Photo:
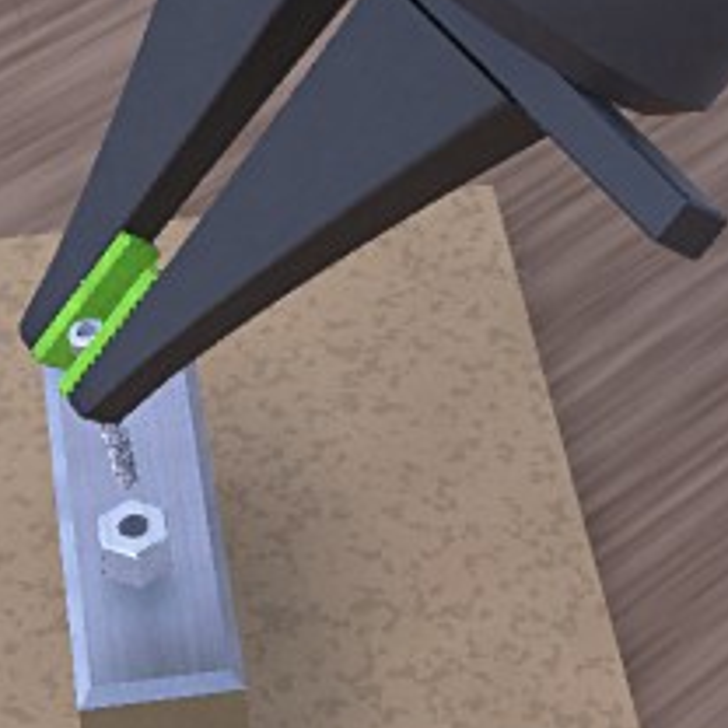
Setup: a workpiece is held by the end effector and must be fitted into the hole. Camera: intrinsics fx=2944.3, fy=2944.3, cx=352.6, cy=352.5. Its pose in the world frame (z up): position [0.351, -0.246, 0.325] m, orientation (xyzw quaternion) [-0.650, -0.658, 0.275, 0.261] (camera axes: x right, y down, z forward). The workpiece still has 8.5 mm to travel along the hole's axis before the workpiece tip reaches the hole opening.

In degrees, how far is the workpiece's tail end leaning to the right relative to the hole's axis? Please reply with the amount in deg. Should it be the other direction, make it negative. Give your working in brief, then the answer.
Leading end at [128, 481]
20 mm back along its center line: [98, 373]
If it were straight, that would be at [117, 371]
The difference has a component of 19.0 px to the left
At about 8.29 px/mm, that's 19.0 / 8.29 = 2.3 mm
Its tail end leans asin(2.3 / 20) = 7° that way, so its leading end points to the right
Answer: -7

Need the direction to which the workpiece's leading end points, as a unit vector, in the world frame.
[-0.02, 0.11, -0.99]

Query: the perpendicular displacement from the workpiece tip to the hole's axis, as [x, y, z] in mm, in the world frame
[0.0, 0.0, 0.0]

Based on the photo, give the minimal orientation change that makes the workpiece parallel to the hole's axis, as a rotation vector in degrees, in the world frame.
[-7, -1, 0]

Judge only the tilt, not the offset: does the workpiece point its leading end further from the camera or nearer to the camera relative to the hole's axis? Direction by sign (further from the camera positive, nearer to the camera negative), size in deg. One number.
0

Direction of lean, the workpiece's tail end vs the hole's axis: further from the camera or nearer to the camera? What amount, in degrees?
0°
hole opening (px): [133, 526]
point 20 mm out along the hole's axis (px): [122, 419]
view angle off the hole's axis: 41°
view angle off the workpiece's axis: 43°
